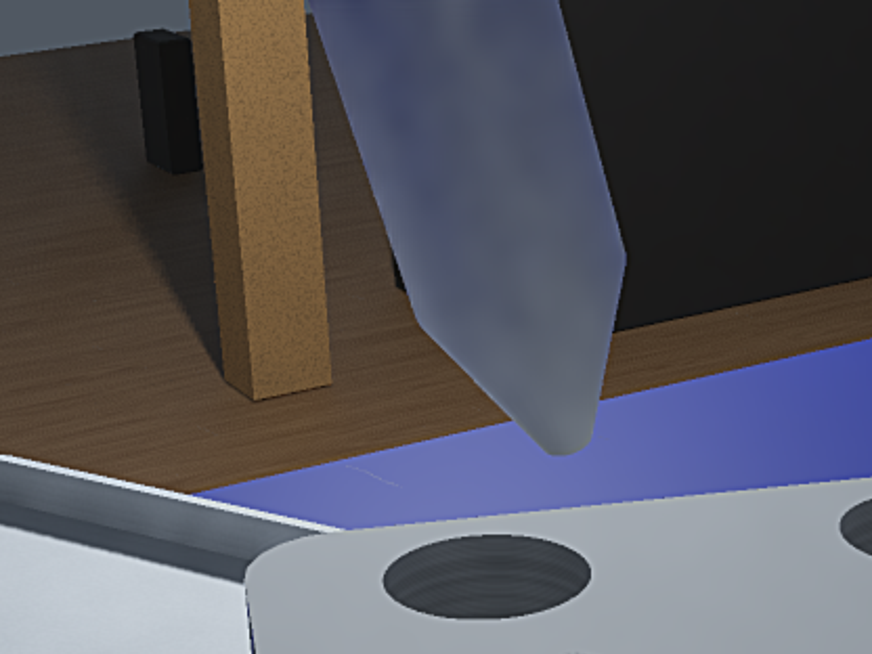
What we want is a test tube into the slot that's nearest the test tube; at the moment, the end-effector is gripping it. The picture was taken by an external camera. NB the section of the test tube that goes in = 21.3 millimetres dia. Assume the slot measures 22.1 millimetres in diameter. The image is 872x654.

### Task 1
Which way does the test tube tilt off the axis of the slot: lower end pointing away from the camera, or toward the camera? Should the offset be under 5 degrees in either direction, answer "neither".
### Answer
away
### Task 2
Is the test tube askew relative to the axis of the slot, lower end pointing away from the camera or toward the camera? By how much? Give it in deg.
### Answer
away, 13 degrees
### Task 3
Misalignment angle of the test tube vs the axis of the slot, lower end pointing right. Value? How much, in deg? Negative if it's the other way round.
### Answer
13
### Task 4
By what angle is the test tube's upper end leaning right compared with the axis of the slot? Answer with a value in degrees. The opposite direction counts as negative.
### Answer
-13
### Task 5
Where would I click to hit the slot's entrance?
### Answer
x=486, y=575
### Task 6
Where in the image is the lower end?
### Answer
x=566, y=440
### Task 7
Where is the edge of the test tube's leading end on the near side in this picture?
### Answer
x=569, y=454
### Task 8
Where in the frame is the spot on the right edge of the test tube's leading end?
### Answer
x=592, y=434
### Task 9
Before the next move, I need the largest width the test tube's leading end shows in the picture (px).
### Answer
52 px
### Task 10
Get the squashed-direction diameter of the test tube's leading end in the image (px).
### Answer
28 px
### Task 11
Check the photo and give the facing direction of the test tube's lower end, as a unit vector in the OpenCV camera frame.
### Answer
[0.28, 0.75, 0.59]
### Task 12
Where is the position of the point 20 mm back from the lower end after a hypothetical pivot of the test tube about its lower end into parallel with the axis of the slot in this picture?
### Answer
x=562, y=250
